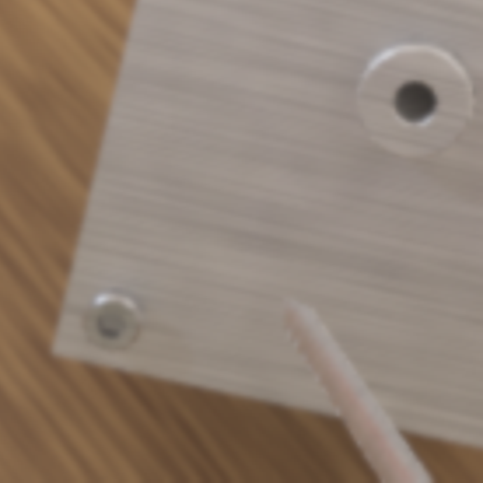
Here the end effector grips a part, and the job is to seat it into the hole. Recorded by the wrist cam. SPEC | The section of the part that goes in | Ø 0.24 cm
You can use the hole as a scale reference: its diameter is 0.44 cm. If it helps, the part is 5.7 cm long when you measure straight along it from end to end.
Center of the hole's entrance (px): [414, 103]
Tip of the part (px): [286, 299]
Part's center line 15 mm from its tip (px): [353, 400]
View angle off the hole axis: 22.6°
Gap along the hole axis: 31.6 mm
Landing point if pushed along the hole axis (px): [344, 132]
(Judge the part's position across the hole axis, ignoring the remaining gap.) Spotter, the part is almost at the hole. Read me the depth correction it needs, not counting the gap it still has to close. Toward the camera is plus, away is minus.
+4.8 mm
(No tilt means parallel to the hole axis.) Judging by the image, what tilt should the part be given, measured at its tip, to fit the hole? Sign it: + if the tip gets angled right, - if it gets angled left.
26.8°
